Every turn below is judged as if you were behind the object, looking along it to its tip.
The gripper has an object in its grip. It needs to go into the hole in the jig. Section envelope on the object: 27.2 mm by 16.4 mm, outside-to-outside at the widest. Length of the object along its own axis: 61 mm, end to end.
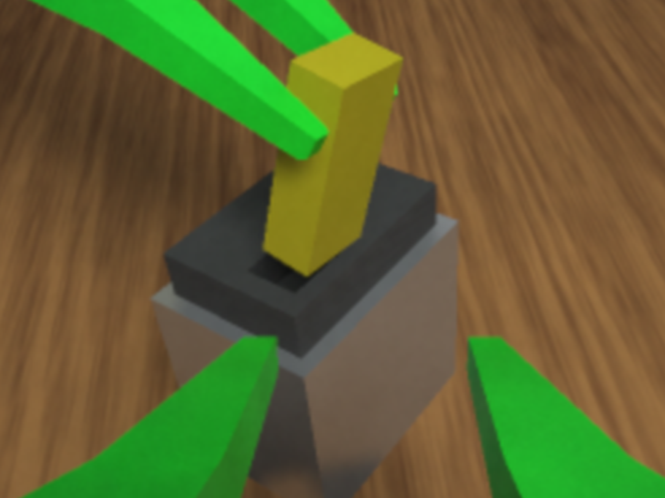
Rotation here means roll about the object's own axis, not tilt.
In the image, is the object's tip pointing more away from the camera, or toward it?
away
